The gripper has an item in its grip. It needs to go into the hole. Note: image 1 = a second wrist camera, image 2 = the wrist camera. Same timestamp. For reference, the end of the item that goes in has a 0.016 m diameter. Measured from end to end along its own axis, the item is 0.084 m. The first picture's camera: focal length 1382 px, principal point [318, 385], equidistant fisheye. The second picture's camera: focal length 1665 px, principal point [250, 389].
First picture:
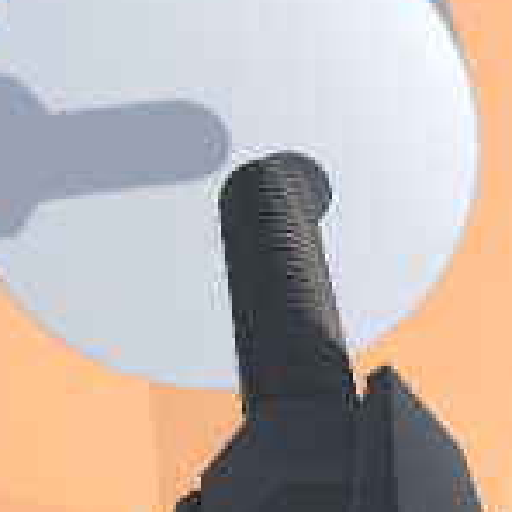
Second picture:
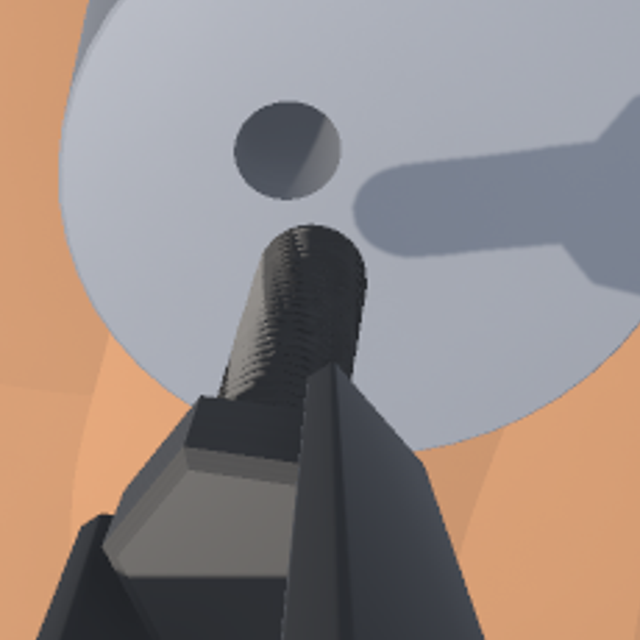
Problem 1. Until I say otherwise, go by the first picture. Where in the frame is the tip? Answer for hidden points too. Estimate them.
[264, 197]
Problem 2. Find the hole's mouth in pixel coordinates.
[287, 193]
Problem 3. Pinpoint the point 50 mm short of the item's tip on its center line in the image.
[295, 379]
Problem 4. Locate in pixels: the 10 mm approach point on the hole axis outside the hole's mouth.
[285, 214]
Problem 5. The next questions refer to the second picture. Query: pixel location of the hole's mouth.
[287, 151]
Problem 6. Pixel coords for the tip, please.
[312, 274]
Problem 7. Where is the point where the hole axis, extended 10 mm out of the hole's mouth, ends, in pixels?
[289, 179]
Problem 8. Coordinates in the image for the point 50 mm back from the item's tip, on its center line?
[277, 426]
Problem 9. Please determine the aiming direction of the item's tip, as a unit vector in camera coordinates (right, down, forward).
[0.12, -0.42, 0.90]
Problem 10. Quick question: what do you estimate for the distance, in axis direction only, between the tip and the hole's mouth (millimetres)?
23.0 mm
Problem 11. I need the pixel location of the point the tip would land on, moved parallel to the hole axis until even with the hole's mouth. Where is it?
[306, 203]
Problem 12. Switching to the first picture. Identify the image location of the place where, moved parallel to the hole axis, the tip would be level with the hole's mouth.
[270, 148]
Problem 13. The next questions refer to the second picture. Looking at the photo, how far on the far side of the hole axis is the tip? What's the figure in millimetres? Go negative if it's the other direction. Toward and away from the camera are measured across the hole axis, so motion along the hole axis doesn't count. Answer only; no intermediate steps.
9.1
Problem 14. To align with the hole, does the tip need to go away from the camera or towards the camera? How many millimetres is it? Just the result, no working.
Towards, 9.1 mm
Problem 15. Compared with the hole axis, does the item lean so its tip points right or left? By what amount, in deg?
Right, 6.7°
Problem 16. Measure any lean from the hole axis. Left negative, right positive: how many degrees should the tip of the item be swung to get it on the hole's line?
-6.7°
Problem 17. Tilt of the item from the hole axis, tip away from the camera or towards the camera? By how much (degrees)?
Away, 8.0°
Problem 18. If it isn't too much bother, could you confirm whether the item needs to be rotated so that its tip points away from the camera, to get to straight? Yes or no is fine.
No
